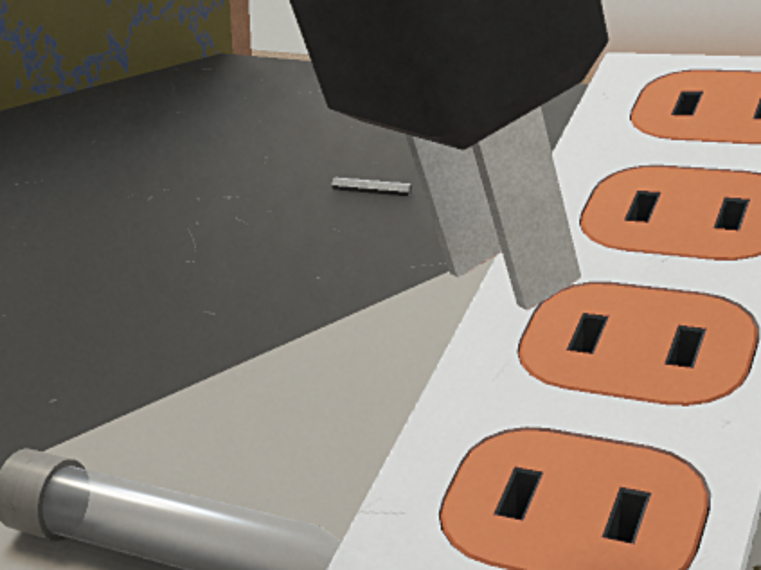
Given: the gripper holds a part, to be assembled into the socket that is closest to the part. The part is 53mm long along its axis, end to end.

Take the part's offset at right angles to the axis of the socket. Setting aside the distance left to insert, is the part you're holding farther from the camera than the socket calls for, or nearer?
Farther

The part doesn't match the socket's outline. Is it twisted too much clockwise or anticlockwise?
clockwise

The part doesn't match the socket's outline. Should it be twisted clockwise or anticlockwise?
anticlockwise

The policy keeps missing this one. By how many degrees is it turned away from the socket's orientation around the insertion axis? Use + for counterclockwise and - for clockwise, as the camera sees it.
-38°

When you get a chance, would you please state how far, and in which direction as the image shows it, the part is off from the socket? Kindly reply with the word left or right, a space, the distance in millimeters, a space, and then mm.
left 7 mm

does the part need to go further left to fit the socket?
no

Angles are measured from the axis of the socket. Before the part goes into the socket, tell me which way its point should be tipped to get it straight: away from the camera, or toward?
Away

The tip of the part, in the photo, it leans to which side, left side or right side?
right
